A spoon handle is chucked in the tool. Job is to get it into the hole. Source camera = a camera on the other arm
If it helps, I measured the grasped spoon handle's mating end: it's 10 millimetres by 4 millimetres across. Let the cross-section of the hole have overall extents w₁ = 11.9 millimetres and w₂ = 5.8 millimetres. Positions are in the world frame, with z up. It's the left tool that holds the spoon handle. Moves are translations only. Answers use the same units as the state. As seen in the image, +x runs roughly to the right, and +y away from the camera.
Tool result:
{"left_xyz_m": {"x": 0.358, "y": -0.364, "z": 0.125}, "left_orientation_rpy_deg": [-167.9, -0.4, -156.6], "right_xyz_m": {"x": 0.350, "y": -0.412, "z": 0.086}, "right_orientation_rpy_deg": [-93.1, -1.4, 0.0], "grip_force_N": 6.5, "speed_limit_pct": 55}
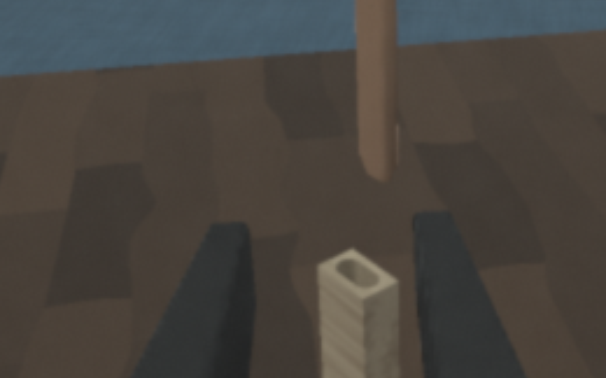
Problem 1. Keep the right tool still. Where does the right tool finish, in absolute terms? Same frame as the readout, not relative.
{"x": 0.350, "y": -0.412, "z": 0.086}
